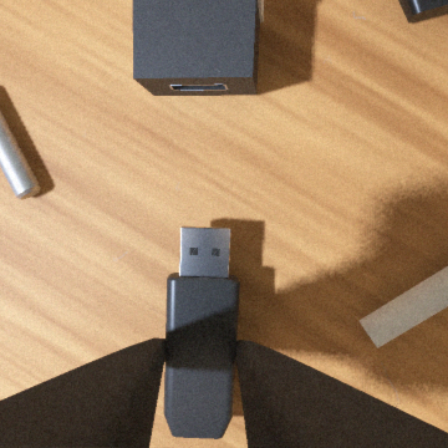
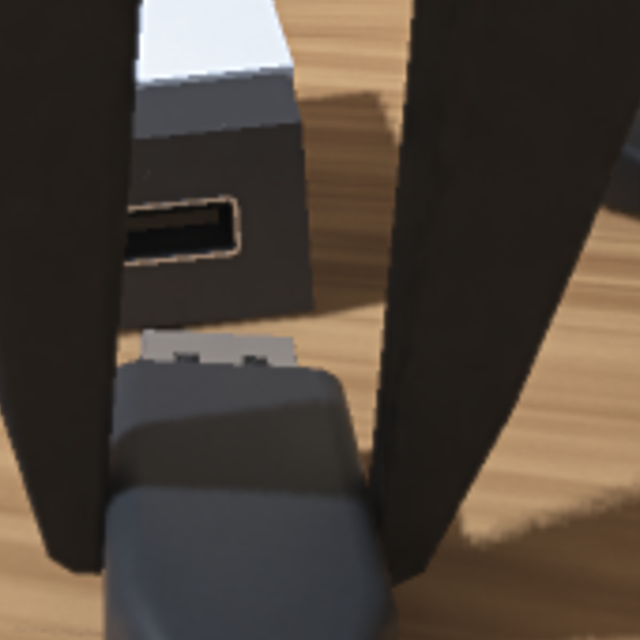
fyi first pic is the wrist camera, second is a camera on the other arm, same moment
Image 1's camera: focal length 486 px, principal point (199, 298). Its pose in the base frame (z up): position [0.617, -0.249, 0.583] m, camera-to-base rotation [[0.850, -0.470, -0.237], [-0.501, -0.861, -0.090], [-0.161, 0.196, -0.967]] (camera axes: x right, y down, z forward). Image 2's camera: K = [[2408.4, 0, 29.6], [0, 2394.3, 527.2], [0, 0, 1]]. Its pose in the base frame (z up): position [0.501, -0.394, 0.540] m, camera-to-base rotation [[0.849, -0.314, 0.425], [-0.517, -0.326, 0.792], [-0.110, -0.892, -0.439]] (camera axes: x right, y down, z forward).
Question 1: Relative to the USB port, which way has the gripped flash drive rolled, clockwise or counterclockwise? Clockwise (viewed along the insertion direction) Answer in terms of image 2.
Clockwise
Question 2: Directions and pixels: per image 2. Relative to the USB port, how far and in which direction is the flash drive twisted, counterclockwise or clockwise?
It's twisted 9° clockwise.
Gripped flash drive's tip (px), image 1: (205, 227)
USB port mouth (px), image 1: (198, 87)
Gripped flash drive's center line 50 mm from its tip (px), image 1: (197, 419)
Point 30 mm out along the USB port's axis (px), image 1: (195, 219)
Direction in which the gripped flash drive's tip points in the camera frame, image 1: [0.04, -0.98, -0.20]
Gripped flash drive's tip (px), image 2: (215, 358)
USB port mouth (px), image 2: (167, 232)
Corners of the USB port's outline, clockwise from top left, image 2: (97, 214), (233, 200), (236, 250), (102, 264)
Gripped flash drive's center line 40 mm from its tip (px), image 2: (243, 593)
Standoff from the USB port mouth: 32 mm
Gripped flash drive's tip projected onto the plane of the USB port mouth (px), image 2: (195, 226)
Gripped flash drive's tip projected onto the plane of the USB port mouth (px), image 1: (209, 86)
